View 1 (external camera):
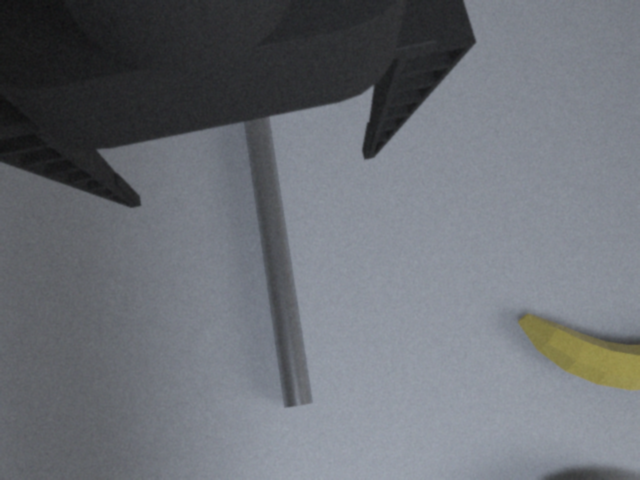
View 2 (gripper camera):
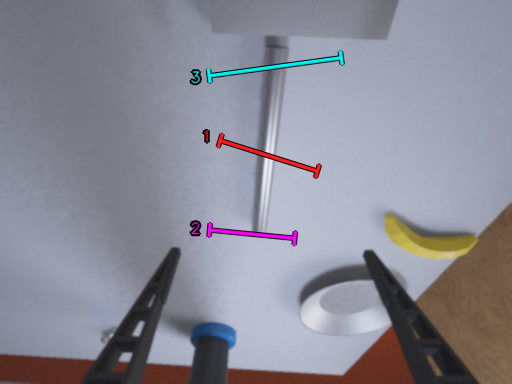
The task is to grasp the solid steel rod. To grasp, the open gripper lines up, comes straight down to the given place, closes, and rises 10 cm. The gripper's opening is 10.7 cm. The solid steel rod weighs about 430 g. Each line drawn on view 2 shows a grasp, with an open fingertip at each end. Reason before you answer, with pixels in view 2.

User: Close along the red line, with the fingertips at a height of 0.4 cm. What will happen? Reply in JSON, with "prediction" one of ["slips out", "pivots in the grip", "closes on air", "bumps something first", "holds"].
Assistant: Open fingertips: (220, 140) and (317, 171)
Way in: clear.
The fingers overlap it by 1.4 cm from their tips.
Width at the pads: 2.0 cm
Once gripped, the pads press on it about 15° from head-on.
Weight: about 430 g
Center of mass: (266, 160), 0.4 cm horizontally from the middle of where it's gripped
The pads can hold that.
Answer: {"prediction": "holds"}
